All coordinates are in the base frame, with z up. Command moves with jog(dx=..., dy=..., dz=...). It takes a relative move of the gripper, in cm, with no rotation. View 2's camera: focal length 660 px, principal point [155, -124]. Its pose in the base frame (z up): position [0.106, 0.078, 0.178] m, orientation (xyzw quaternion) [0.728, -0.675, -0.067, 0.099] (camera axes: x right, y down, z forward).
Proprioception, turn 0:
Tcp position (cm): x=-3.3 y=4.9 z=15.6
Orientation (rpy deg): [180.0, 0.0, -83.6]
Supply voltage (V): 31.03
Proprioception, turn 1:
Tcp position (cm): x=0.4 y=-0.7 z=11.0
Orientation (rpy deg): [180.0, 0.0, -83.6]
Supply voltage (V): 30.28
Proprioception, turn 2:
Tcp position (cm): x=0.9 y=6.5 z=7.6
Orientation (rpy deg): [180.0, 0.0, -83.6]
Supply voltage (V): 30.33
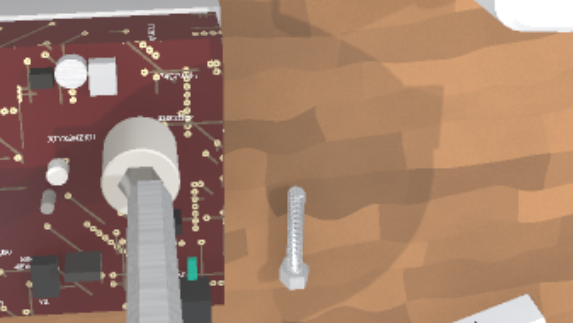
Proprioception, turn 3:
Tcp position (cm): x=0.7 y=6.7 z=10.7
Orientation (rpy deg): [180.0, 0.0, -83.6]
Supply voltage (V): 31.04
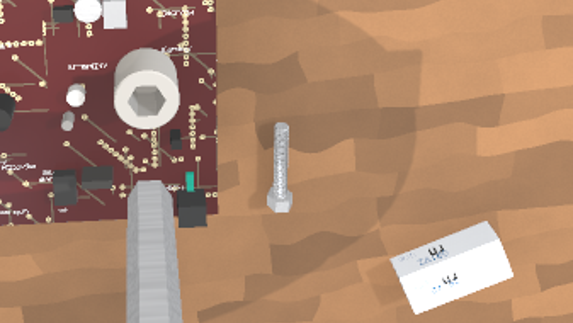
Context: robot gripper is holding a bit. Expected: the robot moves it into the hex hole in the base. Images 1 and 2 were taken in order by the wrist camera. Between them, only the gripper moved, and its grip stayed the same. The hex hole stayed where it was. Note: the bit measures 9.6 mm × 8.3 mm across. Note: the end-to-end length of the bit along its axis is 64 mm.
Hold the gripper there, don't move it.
jog(dx=0.0, dy=0.0, dz=0.0)
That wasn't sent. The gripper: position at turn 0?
x=-3.3 y=4.9 z=15.6
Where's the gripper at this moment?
x=0.7 y=6.7 z=10.7
